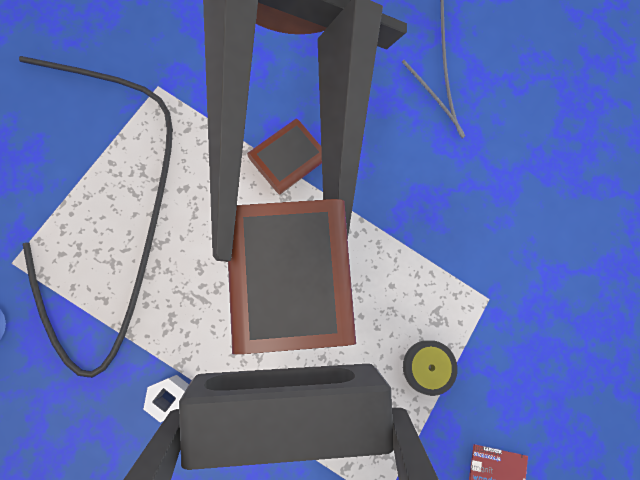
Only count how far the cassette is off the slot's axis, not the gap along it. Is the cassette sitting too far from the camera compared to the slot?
Yes
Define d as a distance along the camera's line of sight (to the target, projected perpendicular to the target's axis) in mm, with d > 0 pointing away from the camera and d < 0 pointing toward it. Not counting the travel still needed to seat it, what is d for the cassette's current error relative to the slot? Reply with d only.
20.0
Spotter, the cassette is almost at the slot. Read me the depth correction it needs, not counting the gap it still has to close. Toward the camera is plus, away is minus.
+20.0 mm
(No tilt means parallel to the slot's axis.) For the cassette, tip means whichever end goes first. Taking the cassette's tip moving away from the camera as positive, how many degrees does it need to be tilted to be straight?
8°
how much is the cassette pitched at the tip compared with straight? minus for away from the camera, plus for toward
+8°
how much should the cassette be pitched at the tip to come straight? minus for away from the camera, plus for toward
-8°
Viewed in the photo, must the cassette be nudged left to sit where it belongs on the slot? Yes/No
Yes
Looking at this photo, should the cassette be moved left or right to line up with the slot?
It should be moved left.
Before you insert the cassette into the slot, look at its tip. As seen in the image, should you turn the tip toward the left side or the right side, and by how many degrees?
The left side, 2 degrees
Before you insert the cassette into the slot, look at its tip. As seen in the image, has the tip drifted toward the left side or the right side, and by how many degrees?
The right side, 2 degrees
